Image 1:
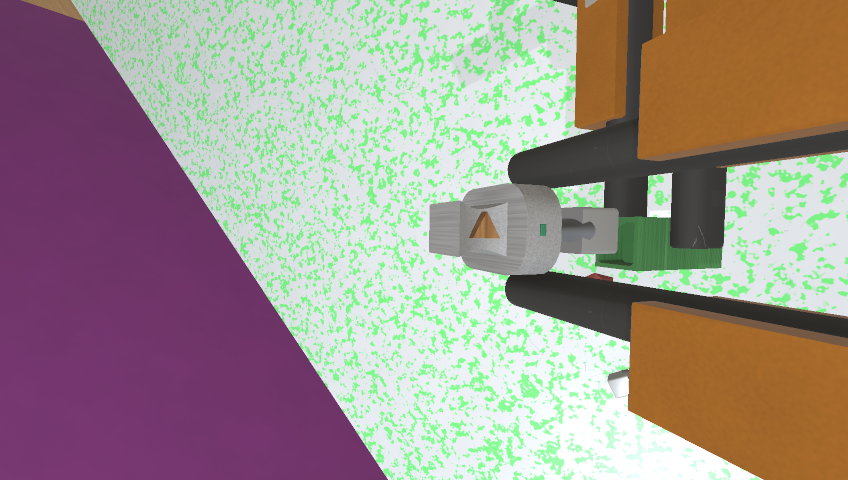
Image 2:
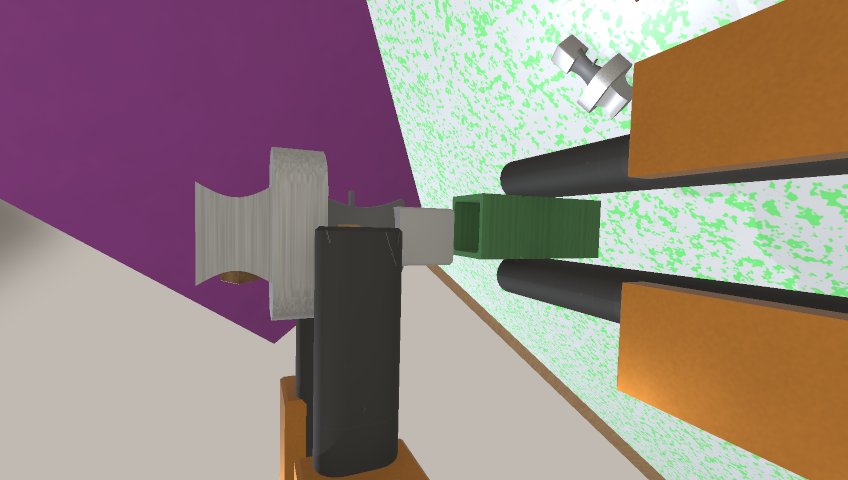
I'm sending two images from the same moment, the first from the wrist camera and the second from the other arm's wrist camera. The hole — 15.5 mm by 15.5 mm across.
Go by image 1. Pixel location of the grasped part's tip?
[601, 230]
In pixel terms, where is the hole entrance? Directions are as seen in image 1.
[615, 242]
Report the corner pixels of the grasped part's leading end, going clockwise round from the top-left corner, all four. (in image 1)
[586, 210], [618, 209], [617, 252], [585, 250]
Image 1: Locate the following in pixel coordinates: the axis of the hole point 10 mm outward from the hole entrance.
[594, 243]
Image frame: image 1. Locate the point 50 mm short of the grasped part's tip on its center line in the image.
[473, 229]
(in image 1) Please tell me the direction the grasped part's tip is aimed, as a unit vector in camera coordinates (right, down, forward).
[0.93, -0.01, 0.37]
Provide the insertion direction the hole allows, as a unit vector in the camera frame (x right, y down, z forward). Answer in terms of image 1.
[0.93, -0.01, 0.37]
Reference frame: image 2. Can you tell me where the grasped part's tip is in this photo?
[442, 236]
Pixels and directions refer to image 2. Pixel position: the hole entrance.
[466, 226]
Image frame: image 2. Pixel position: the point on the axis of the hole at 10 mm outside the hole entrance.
[435, 225]
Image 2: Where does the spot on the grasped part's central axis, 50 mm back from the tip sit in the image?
[248, 233]
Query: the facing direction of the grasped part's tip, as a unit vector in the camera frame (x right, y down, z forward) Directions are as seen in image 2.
[0.92, 0.00, 0.40]
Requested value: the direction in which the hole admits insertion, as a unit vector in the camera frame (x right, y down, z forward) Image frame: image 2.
[0.92, 0.00, 0.40]
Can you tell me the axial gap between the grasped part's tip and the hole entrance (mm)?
10 mm
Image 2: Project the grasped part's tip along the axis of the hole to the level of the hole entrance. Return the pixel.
[472, 236]
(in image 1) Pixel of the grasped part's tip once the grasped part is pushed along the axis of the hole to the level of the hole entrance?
[622, 231]
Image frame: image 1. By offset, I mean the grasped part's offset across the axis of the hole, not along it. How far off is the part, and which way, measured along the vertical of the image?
4 mm toward the top
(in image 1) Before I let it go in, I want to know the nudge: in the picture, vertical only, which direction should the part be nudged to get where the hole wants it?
Down
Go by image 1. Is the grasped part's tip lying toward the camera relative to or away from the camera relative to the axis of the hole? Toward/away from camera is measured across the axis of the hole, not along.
toward
